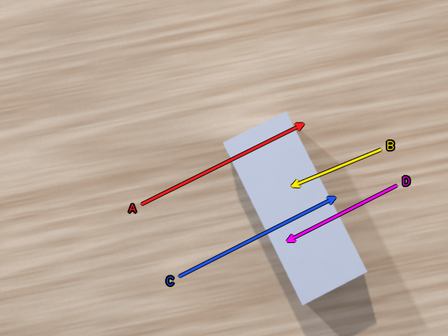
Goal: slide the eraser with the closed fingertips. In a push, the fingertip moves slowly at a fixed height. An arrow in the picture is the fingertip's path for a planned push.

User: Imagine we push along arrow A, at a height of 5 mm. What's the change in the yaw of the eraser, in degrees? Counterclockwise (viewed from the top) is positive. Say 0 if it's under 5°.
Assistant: -49
